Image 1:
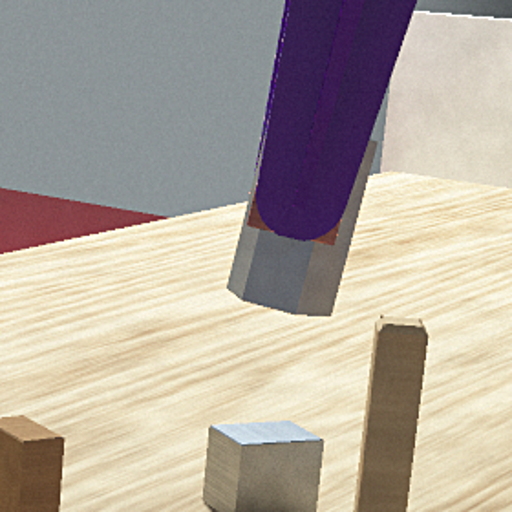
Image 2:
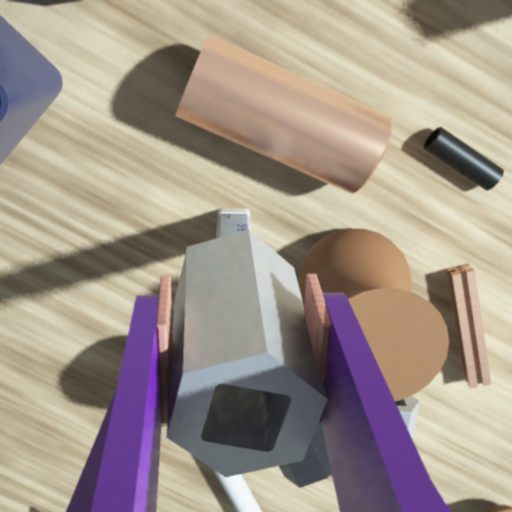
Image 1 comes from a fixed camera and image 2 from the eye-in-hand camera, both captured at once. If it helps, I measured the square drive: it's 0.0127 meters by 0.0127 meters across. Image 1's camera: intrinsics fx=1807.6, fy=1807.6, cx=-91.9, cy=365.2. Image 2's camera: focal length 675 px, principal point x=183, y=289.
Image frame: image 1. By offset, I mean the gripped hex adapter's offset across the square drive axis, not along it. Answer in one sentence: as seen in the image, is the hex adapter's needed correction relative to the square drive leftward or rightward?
Its needed correction is rightward.
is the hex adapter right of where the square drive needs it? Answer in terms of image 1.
no
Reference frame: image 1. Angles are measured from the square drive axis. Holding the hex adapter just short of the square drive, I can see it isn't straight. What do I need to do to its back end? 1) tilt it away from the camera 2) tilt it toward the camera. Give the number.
2
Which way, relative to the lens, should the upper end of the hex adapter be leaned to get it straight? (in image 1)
Toward the lens
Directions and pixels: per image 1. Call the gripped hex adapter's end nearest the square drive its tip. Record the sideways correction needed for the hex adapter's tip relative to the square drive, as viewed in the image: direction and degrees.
Right, 8°
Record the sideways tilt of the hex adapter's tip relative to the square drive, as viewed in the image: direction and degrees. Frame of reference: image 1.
Left, 8°
